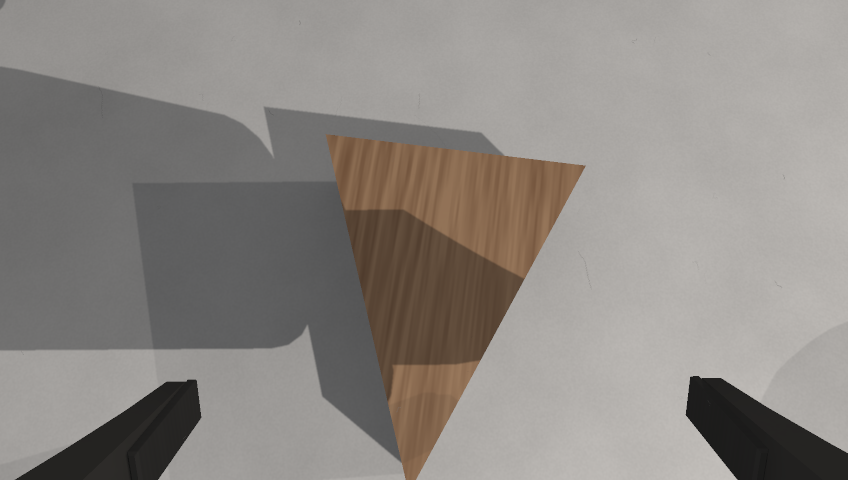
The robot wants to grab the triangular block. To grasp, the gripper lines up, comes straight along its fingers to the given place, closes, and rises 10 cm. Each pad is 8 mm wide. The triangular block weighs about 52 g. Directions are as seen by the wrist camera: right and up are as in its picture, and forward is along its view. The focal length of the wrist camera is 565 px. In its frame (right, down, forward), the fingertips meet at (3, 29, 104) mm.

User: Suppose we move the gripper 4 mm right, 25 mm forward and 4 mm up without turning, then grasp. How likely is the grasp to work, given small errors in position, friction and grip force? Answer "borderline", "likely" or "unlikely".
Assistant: borderline
